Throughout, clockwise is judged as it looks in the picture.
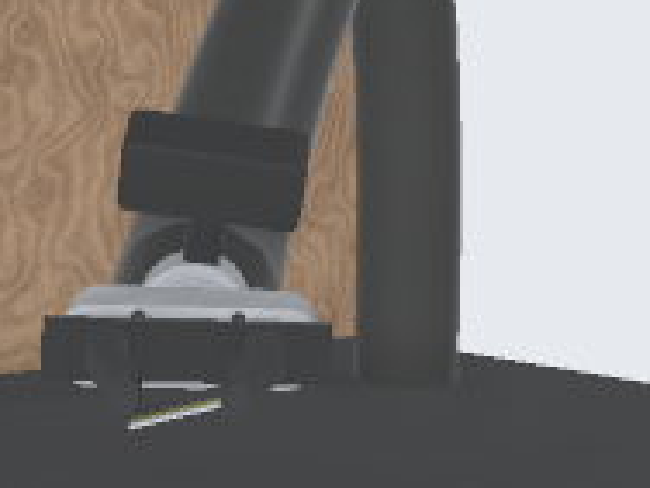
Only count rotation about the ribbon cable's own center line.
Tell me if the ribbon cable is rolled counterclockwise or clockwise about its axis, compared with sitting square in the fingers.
Counterclockwise
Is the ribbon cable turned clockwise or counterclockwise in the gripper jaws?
Counterclockwise
